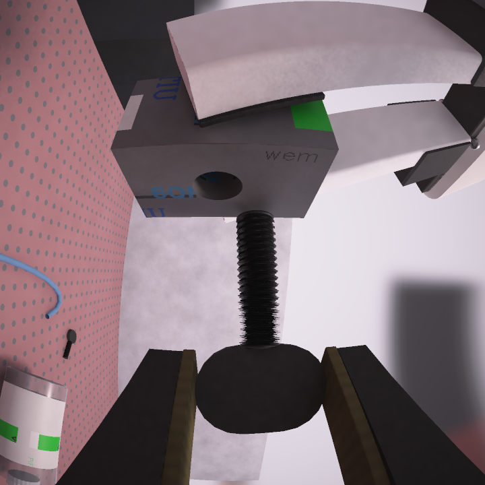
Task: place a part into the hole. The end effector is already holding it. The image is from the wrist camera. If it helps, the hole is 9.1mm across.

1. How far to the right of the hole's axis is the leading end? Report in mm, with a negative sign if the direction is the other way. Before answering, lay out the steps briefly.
Leading end at [255, 217], hole at [217, 186]
Gap along the axis ≈ 1.8 mm
Pushed straight in, it lands at [254, 209]
Its miss has a component of 36.7 px to the right
Scale that way ≈ 5.13 px/mm
Offset = 36.7 / 5.13 = 7.2 mm
Answer: 7.2

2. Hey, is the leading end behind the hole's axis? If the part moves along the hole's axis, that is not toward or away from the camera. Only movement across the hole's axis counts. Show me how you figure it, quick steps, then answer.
Leading end at [255, 217], hole at [217, 186]
Gap along the axis ≈ 1.8 mm
Pushed straight in, it lands at [254, 209]
Its miss has a component of 23.5 px away from the viewer
Scale that way ≈ 2.73 px/mm
Offset = 23.5 / 2.73 = 8.6 mm
Answer: Yes

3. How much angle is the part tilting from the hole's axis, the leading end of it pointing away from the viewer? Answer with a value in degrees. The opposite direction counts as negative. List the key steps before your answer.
Leading end at [255, 217]
30 mm back along its center line: [260, 368]
If it were straight, that would be at [259, 370]
The difference has a component of 1.4 px away from the viewer
At about 0.56 px/mm, that's 1.4 / 0.56 = 2.5 mm
Its rear end leans asin(2.5 / 30) = 5° that way, so its leading end points toward the viewer
Answer: -5
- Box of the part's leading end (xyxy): [236, 209, 273, 224]
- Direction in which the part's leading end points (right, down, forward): [-0.02, -0.95, 0.31]
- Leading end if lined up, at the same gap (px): [217, 195]
